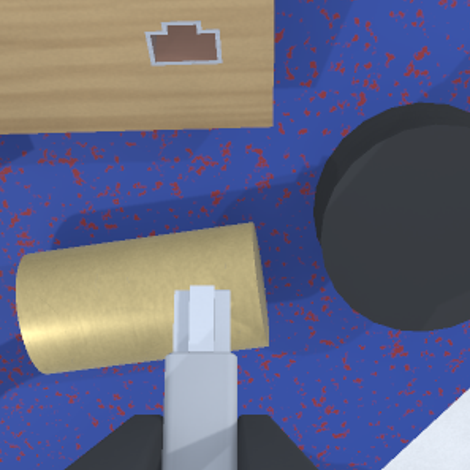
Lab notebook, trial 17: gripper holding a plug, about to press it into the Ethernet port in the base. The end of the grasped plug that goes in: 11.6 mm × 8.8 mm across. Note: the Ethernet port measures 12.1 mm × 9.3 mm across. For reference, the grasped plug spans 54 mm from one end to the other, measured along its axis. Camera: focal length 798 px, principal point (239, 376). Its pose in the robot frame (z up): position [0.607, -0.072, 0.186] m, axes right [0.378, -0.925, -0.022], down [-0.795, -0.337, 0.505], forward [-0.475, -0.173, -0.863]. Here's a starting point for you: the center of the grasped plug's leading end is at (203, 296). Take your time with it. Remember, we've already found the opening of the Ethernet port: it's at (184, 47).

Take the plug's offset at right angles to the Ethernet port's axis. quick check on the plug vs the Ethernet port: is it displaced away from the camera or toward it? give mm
away from the camera, 31.5 mm

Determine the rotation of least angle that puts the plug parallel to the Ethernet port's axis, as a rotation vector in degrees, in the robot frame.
[0, 0, 0]

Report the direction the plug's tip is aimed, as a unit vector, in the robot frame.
[0.58, 0.26, -0.77]
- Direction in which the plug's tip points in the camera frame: [0.00, -0.94, 0.34]
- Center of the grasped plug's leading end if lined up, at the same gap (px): (180, 217)
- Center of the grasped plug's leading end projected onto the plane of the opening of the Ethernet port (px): (205, 149)
